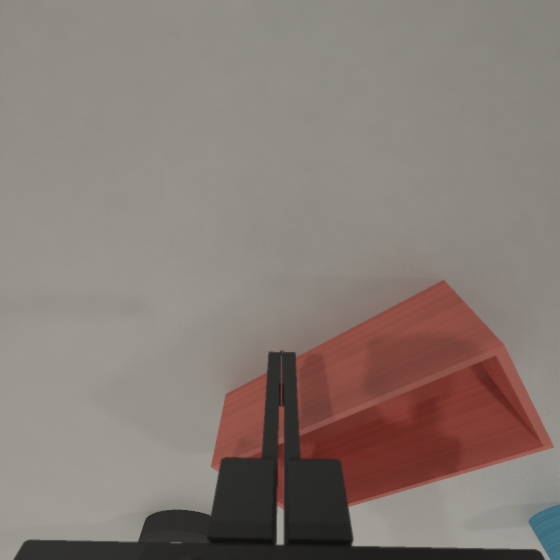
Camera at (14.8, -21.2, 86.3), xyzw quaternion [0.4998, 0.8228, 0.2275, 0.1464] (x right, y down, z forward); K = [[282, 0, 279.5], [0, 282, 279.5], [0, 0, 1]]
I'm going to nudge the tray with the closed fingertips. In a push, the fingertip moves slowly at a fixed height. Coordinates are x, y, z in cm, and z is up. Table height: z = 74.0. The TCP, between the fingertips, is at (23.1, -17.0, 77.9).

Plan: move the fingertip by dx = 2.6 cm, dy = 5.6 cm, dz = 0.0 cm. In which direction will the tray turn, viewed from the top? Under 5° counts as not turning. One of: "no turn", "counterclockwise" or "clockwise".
no turn

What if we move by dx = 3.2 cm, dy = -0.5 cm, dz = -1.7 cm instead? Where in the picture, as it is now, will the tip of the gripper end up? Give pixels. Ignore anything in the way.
(245, 371)

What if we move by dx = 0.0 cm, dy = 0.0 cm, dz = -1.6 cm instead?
(282, 335)

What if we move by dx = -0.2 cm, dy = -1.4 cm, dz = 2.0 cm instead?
(247, 388)

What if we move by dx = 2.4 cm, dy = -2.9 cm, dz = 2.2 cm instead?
(183, 421)

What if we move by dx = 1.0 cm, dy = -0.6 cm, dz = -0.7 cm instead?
(259, 360)

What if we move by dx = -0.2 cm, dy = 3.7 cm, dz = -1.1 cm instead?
(351, 367)

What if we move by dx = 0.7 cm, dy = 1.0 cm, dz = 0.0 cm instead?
(294, 380)

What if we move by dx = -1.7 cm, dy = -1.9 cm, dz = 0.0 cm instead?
(258, 319)
